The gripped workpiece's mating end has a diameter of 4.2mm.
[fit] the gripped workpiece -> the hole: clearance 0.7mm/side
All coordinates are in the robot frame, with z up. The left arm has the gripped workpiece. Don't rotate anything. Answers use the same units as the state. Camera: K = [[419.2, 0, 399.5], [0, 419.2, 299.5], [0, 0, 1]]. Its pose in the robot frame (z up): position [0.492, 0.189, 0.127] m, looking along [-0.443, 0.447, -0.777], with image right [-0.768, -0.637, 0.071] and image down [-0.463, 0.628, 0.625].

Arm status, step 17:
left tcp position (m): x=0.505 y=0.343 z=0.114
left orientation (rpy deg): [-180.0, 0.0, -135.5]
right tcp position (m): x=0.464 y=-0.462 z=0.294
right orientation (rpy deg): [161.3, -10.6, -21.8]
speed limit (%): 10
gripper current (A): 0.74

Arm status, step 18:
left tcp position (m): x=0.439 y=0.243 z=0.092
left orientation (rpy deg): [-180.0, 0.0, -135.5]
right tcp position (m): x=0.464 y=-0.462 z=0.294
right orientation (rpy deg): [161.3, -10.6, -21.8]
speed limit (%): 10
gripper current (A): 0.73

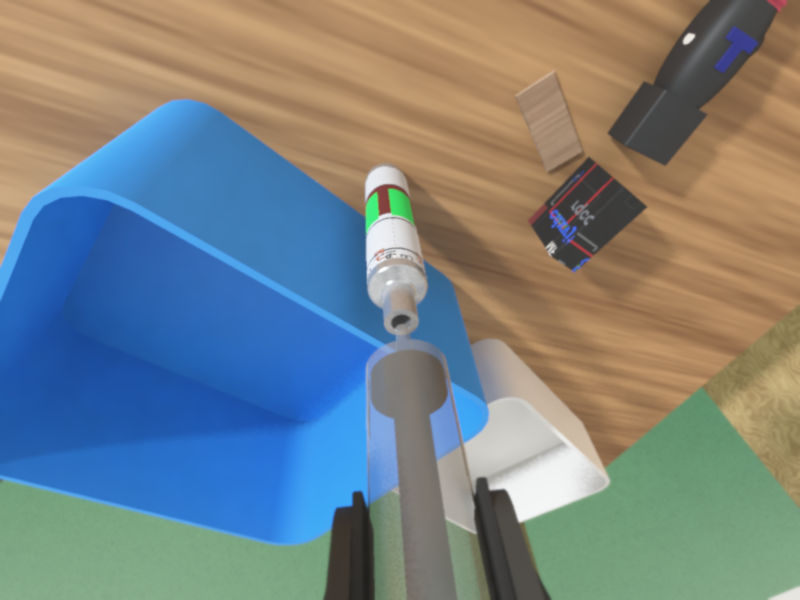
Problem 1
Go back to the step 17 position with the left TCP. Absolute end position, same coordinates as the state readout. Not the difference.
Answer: x=0.505 y=0.343 z=0.114
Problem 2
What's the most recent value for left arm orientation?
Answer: [-180.0, 0.0, -135.5]
